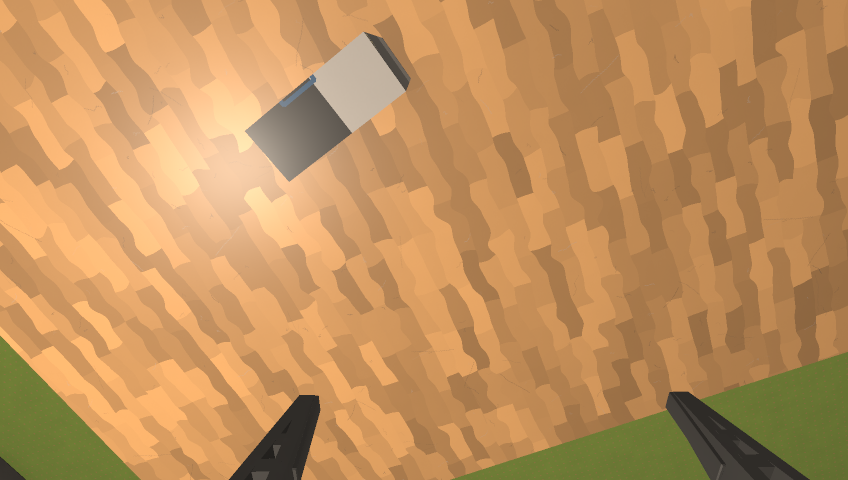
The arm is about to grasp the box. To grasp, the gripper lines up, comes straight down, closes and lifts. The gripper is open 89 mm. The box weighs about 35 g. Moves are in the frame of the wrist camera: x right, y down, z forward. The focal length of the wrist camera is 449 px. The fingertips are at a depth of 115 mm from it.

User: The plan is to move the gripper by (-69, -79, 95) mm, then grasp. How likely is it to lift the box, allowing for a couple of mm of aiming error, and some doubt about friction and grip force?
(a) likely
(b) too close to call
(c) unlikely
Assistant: c
